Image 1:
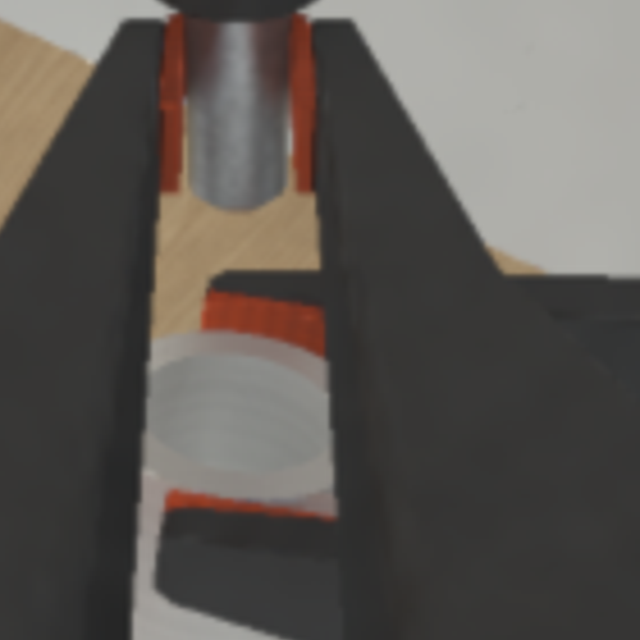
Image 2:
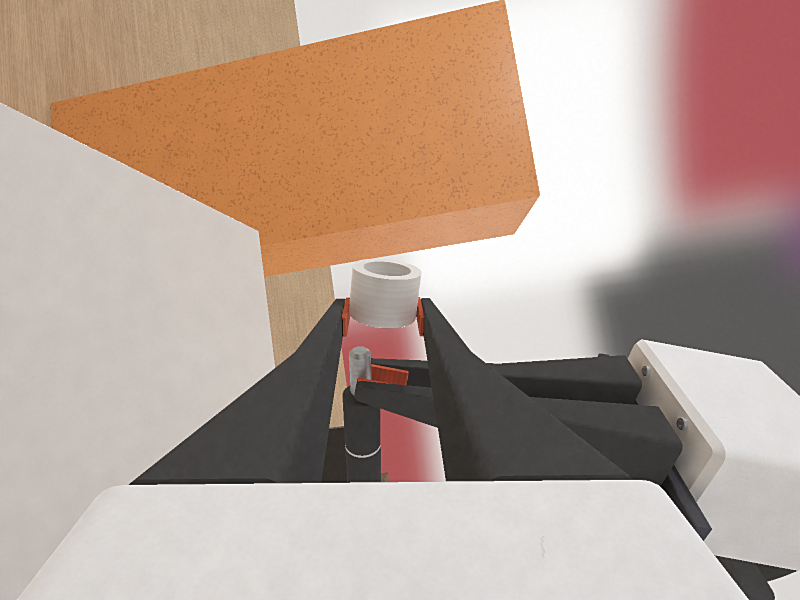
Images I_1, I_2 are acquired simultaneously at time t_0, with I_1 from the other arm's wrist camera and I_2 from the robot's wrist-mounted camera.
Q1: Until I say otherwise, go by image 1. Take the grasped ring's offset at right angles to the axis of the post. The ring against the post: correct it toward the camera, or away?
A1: away
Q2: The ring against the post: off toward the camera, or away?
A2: toward the camera
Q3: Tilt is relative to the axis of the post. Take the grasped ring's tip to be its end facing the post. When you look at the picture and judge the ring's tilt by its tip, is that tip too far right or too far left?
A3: The tip is too far right.
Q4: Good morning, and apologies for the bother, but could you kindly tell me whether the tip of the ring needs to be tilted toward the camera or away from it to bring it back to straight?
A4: Toward
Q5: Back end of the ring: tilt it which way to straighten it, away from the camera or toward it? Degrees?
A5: Away from the camera, 5.4°
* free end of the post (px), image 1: (237,194)
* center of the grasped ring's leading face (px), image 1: (237,410)
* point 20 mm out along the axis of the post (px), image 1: (237,365)
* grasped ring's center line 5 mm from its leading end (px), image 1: (230,454)
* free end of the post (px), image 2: (359,350)
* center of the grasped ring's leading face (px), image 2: (382,314)
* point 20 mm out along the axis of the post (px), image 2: (358,308)
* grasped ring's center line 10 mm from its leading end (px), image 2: (384,291)
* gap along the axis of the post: 1.75 cm
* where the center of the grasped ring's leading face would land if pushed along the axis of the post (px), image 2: (382,351)
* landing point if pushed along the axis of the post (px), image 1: (237,255)
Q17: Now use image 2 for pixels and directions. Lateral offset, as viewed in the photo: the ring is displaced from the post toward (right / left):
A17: Right
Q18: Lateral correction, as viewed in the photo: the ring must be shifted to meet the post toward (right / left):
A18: Left
